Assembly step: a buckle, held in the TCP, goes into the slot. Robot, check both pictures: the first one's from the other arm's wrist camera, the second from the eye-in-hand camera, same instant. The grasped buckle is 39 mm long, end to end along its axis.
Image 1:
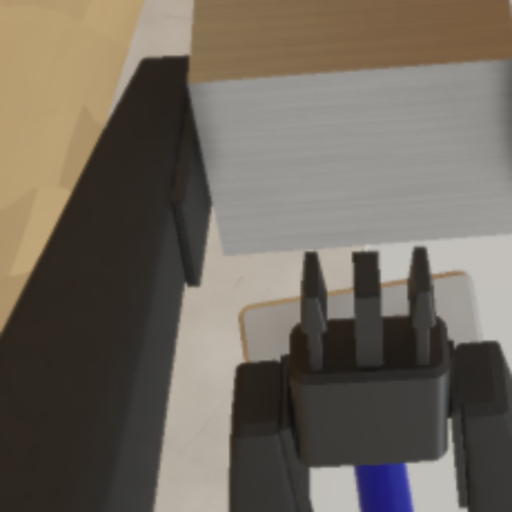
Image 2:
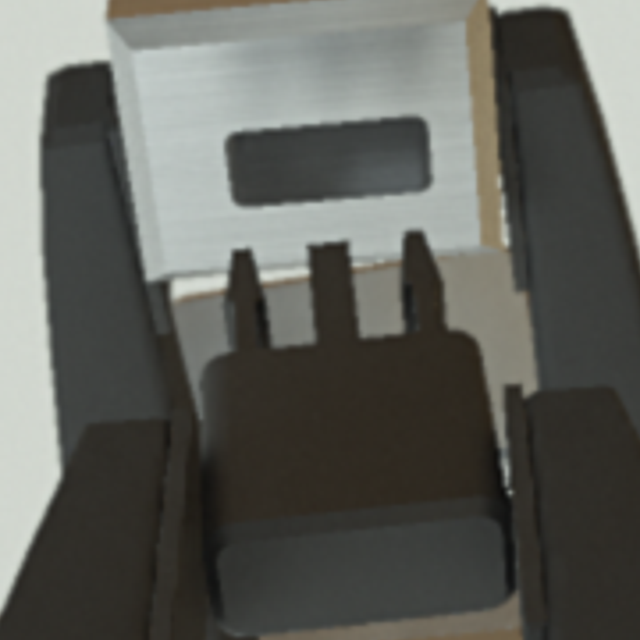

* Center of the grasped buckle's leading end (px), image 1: (366, 271)
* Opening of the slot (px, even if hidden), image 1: (356, 174)
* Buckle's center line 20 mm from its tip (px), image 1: (369, 360)
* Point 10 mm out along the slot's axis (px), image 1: (361, 226)
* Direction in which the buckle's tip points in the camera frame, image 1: [-0.01, -0.75, -0.66]
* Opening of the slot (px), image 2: (328, 162)
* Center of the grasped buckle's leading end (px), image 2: (331, 276)
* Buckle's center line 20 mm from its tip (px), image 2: (346, 416)
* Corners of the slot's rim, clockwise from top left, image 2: (221, 132), (427, 113), (434, 191), (232, 209)
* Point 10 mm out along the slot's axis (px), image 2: (330, 219)
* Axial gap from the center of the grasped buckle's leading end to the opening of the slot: 19.2 mm
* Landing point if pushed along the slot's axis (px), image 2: (328, 162)
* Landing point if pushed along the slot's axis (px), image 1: (356, 174)
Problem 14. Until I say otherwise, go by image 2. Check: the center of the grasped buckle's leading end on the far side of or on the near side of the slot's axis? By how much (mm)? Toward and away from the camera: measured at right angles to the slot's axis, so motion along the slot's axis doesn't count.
0.0 mm
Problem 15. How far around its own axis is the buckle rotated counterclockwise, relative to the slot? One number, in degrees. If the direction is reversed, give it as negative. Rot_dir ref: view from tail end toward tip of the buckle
0.0
